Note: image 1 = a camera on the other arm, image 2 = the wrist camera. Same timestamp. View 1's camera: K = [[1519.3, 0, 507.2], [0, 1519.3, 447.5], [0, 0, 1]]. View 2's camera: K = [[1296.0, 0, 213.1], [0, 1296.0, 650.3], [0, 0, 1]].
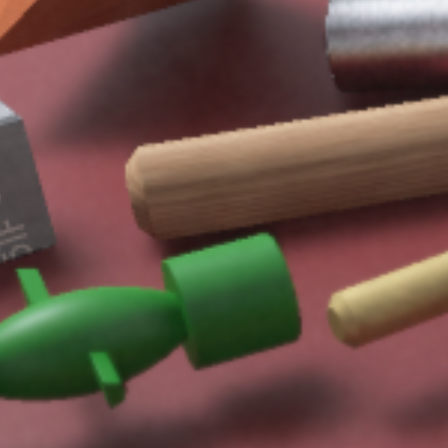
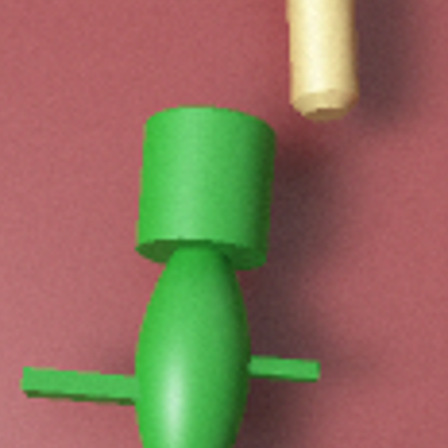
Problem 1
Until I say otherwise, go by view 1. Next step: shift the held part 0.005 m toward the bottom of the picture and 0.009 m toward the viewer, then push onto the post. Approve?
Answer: No. Tilt the held part's tail end 4 degrees toward the bottom of the picture and 6 degrees toward the viewer, pivoting on its leading end. Then make that move, and guide it straight on.
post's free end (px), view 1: (335, 324)
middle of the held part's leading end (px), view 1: (282, 287)
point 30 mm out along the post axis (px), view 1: (41, 434)
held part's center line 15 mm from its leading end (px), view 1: (140, 327)
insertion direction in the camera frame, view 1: [0.84, -0.36, 0.40]
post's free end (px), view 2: (326, 114)
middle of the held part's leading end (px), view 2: (211, 128)
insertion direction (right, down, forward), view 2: [-0.05, -1.00, -0.08]
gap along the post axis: 0.001 m
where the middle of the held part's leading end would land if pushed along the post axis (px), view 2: (210, 118)
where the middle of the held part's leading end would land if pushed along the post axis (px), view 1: (290, 284)

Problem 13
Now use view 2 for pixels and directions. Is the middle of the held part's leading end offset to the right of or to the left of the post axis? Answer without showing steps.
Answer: left

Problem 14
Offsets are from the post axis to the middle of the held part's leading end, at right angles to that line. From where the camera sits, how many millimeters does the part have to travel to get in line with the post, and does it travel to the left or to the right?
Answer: 10 mm, to the right

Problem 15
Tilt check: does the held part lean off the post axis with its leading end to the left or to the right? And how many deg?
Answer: right, 7 degrees

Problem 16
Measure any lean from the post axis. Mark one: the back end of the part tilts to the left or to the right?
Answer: left
